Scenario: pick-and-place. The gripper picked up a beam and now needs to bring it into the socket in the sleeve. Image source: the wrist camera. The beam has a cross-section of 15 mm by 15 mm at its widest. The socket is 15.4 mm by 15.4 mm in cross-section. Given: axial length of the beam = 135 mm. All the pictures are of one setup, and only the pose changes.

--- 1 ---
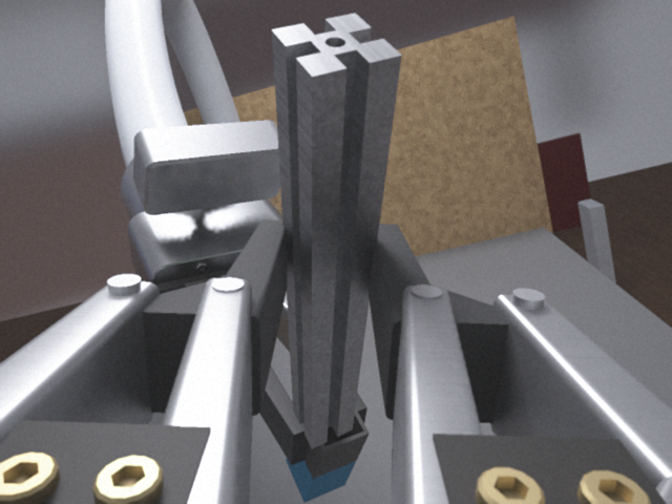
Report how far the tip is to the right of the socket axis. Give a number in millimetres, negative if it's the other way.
-4.0
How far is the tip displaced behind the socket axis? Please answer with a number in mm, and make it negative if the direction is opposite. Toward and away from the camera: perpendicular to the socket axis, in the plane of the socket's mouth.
-5.3
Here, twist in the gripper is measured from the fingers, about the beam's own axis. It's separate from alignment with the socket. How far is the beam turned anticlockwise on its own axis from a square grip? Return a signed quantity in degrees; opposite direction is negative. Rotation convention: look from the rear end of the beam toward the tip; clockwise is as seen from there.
28
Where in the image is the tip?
[322, 419]
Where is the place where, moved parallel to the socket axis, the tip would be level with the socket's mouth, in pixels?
[319, 428]

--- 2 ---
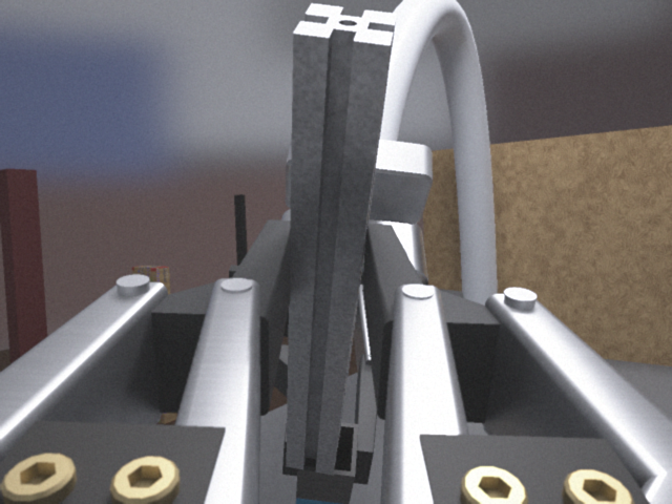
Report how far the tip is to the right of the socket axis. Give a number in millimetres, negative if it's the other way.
-4.8
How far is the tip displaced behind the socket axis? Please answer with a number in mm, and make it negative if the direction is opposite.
-1.9
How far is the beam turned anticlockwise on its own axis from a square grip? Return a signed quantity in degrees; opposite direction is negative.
-8
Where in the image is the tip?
[313, 449]
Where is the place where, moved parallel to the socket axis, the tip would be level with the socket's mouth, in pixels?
[313, 449]

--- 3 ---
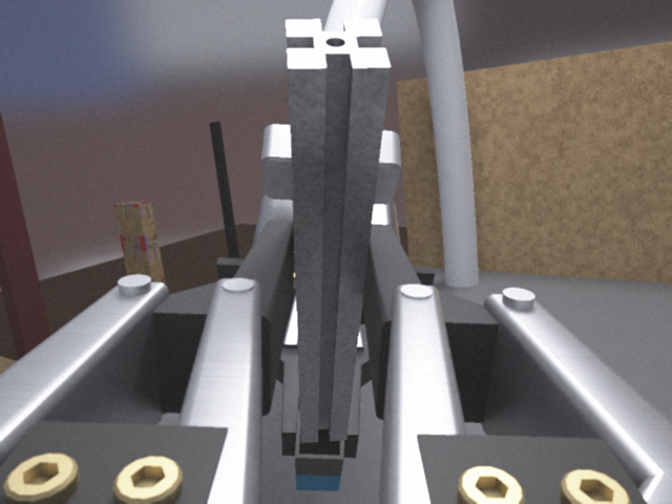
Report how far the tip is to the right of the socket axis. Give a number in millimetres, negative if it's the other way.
0.4
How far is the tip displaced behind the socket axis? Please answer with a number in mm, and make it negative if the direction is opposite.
-4.7
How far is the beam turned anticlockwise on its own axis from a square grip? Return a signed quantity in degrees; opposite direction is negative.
6
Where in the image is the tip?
[322, 419]
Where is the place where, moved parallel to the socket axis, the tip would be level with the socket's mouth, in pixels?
[320, 446]

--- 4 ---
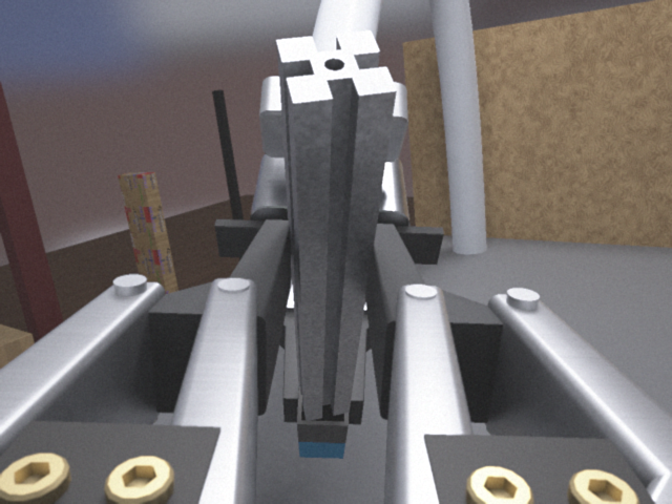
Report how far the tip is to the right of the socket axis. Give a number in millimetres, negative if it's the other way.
-0.2
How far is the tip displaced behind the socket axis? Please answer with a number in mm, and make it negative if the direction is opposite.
-1.7
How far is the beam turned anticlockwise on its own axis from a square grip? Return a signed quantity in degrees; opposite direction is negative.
14
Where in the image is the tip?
[323, 395]
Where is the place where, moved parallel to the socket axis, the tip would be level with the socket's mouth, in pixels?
[322, 404]

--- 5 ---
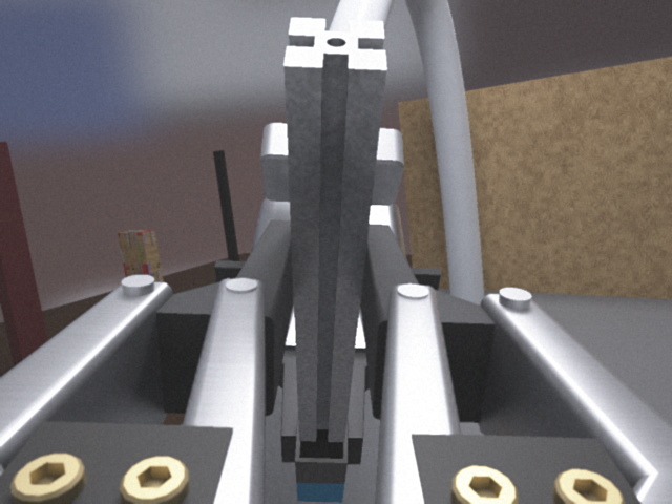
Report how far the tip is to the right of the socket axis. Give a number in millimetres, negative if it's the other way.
0.0
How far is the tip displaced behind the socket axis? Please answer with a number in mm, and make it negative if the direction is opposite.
0.0
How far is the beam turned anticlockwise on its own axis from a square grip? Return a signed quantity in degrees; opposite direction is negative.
0
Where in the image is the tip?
[322, 419]
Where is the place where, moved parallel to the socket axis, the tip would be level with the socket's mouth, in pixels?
[322, 436]

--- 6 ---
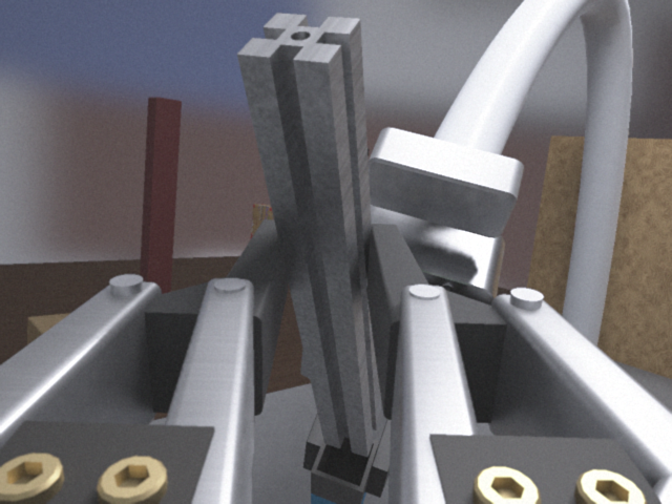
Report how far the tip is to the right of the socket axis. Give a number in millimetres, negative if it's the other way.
1.4
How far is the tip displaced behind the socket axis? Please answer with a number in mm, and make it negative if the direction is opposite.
5.6
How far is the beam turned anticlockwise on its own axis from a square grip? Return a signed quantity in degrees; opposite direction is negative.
-19
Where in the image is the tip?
[353, 429]
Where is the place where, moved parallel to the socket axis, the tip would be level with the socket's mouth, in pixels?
[351, 441]

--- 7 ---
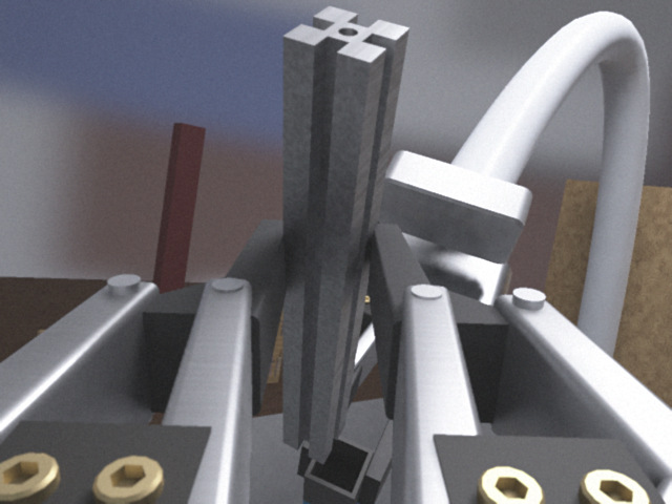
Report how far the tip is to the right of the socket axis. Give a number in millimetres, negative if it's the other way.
-9.5
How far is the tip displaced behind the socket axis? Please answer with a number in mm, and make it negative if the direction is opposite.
3.2
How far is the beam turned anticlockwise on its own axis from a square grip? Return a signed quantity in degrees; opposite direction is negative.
-27
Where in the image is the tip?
[314, 434]
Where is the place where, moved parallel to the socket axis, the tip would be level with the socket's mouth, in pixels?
[313, 450]

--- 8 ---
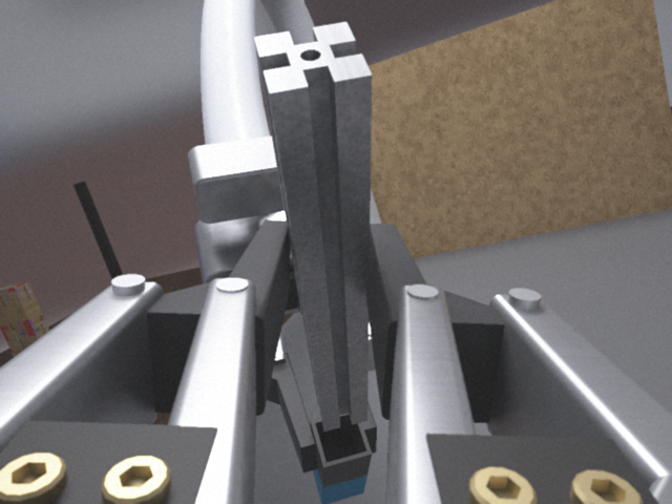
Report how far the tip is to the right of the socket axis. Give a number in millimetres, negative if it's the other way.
-1.0
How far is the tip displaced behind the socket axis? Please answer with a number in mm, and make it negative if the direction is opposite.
2.6
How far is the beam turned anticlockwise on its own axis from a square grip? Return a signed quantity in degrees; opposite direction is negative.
15
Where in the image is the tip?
[340, 405]
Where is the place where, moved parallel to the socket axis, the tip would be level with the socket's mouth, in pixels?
[338, 429]
